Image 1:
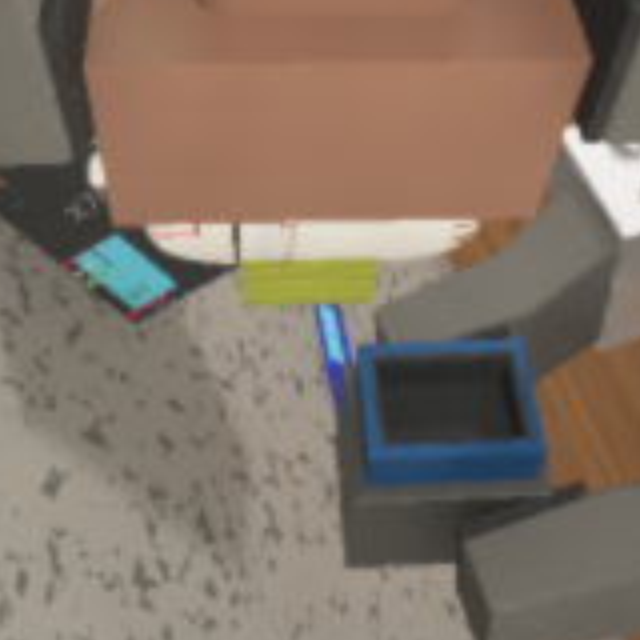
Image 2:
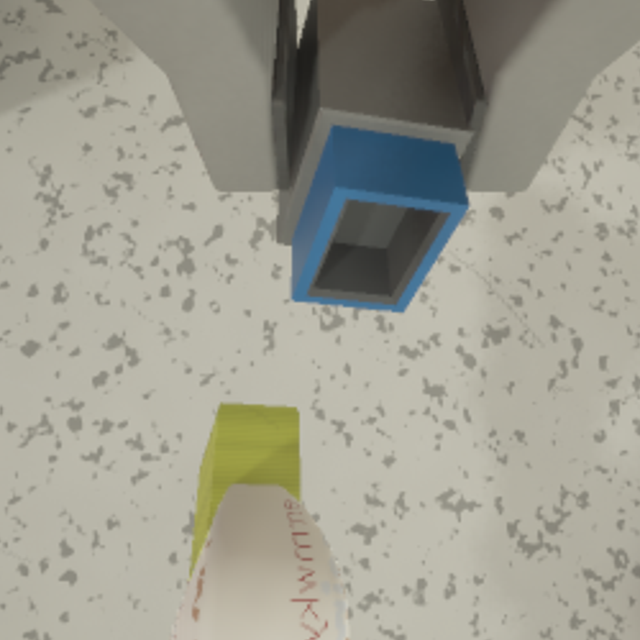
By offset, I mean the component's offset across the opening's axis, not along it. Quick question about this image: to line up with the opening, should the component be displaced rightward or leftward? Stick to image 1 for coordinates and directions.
It should be displaced rightward.
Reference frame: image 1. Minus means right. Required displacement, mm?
-16.3 mm
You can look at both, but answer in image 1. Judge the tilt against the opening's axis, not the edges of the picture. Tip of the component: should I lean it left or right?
Right.
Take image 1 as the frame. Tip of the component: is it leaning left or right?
Left.
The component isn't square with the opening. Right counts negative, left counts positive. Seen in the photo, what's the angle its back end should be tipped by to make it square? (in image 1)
2°
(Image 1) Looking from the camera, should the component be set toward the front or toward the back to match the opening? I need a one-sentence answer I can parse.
It should be set toward the front.
